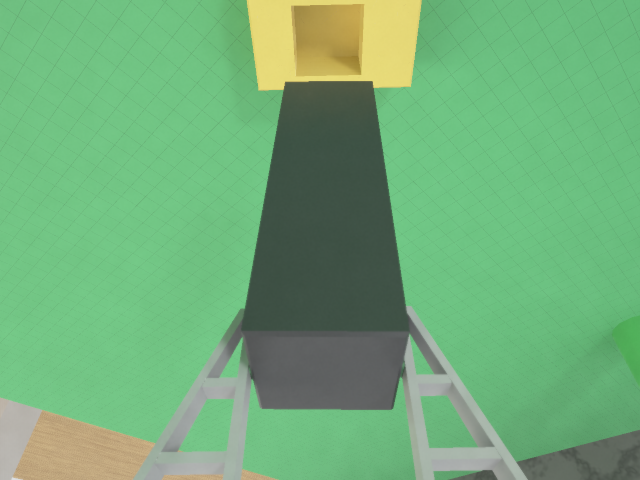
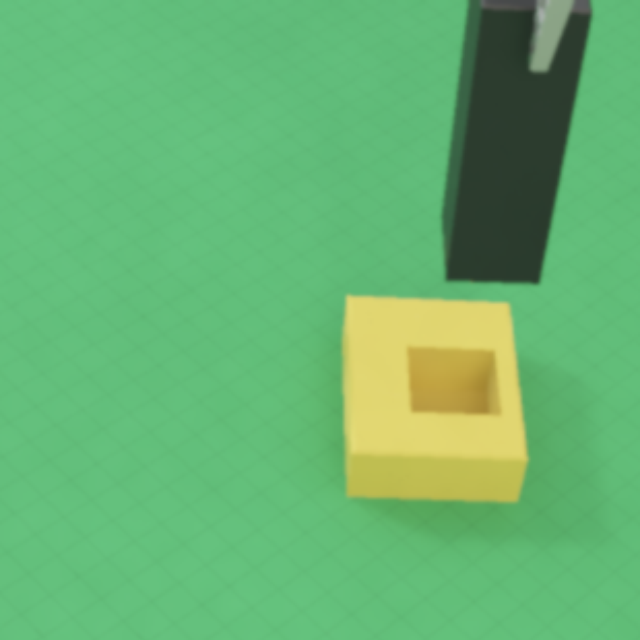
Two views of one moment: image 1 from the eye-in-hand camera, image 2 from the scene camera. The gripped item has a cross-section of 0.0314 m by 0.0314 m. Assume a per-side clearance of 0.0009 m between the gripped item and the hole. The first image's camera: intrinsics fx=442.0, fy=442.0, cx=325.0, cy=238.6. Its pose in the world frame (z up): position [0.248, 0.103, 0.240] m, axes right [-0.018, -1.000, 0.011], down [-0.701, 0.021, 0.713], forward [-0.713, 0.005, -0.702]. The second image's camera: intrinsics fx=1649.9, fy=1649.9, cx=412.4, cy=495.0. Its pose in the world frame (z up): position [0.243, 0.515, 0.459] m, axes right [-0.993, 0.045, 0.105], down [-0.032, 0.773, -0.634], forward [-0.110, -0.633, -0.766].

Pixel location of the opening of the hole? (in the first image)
[328, 42]

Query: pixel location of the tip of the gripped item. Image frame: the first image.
[328, 119]

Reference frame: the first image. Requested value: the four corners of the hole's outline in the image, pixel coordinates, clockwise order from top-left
[290, 5], [364, 3], [361, 74], [295, 76]

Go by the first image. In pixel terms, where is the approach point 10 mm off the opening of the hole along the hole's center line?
[328, 50]

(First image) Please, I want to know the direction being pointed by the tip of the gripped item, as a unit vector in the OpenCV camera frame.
[0.01, -0.69, 0.72]

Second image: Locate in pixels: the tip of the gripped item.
[489, 251]

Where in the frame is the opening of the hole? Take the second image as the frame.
[453, 380]

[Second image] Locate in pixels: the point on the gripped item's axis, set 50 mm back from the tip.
[508, 134]

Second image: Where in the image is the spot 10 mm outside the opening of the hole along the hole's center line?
[457, 361]

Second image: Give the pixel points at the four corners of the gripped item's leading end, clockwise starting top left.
[443, 219], [529, 222], [536, 284], [447, 281]

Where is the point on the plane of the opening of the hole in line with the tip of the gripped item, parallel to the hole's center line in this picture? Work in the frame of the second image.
[464, 382]

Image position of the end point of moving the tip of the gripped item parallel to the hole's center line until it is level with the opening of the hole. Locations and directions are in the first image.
[326, 50]

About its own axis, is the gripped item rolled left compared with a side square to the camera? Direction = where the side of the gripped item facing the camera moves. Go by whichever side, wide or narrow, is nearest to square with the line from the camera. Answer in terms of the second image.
No

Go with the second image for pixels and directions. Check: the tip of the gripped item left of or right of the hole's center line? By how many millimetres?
Right, 4.2 mm

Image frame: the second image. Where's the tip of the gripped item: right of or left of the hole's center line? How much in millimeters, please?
Right, 4.2 mm

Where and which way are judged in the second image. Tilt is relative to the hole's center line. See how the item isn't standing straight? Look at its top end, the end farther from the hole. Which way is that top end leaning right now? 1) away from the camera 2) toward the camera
2

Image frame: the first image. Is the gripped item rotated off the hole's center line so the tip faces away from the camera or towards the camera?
Away

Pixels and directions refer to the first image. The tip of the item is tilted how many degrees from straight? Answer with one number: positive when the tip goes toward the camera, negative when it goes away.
-2°
